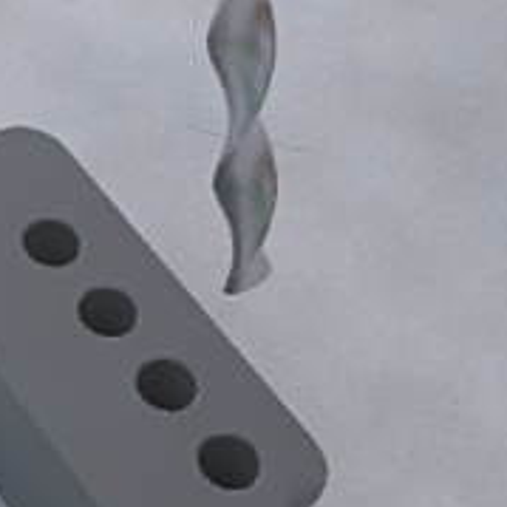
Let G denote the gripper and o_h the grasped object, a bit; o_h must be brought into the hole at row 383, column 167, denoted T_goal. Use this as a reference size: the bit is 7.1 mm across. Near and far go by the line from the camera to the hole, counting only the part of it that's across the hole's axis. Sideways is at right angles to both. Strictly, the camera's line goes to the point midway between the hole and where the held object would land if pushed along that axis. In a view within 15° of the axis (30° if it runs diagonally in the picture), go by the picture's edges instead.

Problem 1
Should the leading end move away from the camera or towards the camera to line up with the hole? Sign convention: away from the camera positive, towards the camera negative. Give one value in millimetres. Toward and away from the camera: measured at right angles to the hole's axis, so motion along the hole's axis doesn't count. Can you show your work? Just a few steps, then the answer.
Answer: Leading end at (247, 279), hole at (167, 383)
Gap along the axis ≈ 11.5 mm
Pushed straight in, it lands at (220, 336)
Its miss has a component of 64.0 px away from the camera
Scale that way ≈ 6.4 px/mm
Offset = 64.0 / 6.4 = 10.0 mm
Answer: -10.0

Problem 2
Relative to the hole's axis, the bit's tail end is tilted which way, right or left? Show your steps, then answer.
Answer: Leading end at (247, 279)
30 mm back along its center line: (241, 55)
If it were straight, that would be at (335, 94)
The difference has a component of 102.5 px left
At about 9.9 px/mm, that's 102.5 / 9.9 = 10.4 mm
Its tail end leans asin(10.4 / 30) = 20° that way, so its leading end points right
Answer: Left

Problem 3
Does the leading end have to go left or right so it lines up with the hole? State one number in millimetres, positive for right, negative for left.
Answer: -3.4

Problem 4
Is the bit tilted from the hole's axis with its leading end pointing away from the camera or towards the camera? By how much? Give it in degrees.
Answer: Towards, 5°

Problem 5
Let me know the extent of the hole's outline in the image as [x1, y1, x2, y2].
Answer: [136, 358, 198, 410]

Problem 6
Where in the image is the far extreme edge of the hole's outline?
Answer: (178, 361)
